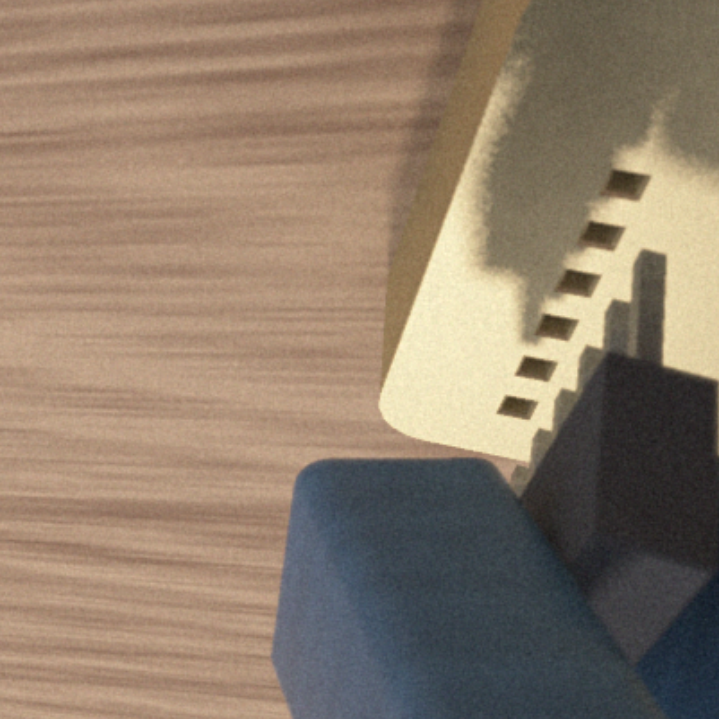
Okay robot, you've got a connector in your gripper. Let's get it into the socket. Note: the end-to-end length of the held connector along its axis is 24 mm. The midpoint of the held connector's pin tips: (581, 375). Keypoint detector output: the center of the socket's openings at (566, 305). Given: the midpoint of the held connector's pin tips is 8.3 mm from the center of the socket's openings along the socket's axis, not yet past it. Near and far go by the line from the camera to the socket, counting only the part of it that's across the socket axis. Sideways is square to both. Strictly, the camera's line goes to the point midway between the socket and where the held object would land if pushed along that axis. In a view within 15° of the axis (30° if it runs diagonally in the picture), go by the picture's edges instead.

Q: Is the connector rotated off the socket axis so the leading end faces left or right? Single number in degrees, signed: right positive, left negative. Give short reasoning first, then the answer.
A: Leading end at (581, 375)
10 mm back along its center line: (571, 491)
If it were straight, that would be at (588, 492)
The difference has a component of 16.6 px left
At about 16.87 px/mm, that's 16.6 / 16.87 = 1.0 mm
Its rear end leans asin(1.0 / 10) = 6° that way, so its leading end points right
Answer: 6

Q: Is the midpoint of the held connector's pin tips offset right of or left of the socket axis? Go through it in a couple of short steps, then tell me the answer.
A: Leading end at (581, 375), socket at (566, 305)
Gap along the axis ≈ 8.3 mm
Pushed straight in, it lands at (576, 289)
Its miss has a component of 10.4 px right
Scale that way ≈ 14.87 px/mm
Offset = 10.4 / 14.87 = 0.7 mm
Answer: right

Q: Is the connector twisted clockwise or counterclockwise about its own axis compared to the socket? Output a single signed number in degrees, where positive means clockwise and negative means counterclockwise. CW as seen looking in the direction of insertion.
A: 1

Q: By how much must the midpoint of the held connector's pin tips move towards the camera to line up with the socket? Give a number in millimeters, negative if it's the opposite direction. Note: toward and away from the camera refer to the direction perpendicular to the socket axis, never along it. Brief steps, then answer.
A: Leading end at (581, 375), socket at (566, 305)
Gap along the axis ≈ 8.3 mm
Pushed straight in, it lands at (576, 289)
Its miss has a component of 15.7 px towards the camera
Scale that way ≈ 9.19 px/mm
Offset = 15.7 / 9.19 = 1.7 mm
Answer: -1.7

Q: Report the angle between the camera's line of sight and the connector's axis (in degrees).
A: 50

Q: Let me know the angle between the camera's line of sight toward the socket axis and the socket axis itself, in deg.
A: 47
